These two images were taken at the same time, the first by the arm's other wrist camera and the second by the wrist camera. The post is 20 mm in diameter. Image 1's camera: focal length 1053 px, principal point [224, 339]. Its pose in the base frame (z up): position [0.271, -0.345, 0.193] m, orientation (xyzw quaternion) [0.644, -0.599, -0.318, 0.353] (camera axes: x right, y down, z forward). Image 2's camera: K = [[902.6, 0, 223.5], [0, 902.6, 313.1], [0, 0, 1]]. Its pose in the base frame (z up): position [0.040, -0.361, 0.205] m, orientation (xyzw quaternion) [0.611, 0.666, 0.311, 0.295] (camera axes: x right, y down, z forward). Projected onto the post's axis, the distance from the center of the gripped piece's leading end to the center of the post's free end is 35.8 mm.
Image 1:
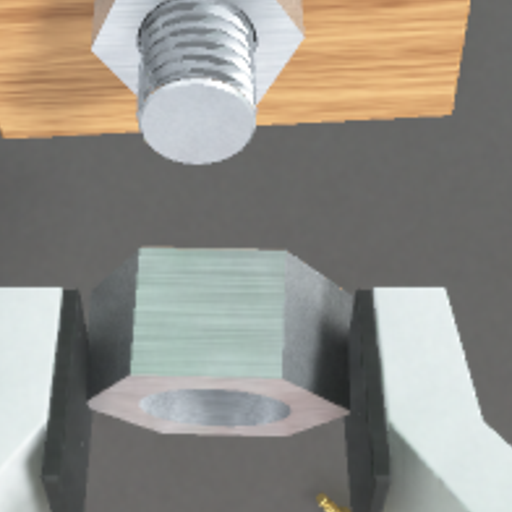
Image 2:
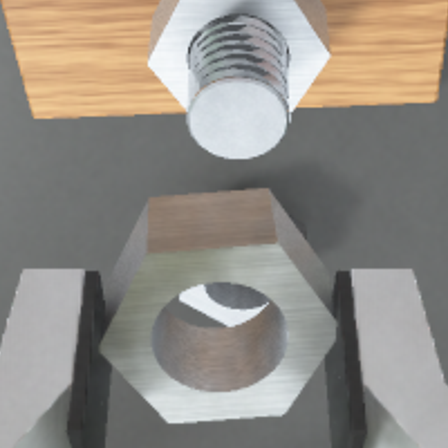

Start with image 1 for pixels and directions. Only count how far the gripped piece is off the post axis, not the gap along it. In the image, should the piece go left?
Yes

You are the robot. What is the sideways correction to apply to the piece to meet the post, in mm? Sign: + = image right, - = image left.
-3.5 mm

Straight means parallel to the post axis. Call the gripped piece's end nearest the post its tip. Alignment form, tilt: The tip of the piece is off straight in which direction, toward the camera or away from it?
The tip is off straight by 15° toward the camera.

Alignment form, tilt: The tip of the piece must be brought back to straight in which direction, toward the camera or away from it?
The tip must be brought back 15° away from the camera.

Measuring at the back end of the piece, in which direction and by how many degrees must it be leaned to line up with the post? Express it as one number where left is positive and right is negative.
-3°

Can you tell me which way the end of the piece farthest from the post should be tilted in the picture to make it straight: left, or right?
Right

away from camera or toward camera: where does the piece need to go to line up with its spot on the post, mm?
away from camera, 3.7 mm

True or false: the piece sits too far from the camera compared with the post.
False

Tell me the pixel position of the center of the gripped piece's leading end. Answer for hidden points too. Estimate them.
[221, 291]

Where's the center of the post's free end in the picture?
[197, 125]

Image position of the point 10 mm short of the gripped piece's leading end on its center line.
[217, 359]

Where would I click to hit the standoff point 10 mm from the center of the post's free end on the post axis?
[196, 171]

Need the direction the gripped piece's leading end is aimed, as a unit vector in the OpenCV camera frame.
[0.04, -0.95, 0.30]

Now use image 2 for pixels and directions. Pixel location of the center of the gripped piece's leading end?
[215, 278]

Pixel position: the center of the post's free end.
[238, 122]

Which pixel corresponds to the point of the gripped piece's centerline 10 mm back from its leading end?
[218, 312]

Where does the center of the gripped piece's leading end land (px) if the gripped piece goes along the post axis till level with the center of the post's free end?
[219, 137]

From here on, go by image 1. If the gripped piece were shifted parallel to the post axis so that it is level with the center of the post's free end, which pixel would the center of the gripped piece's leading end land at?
[218, 109]
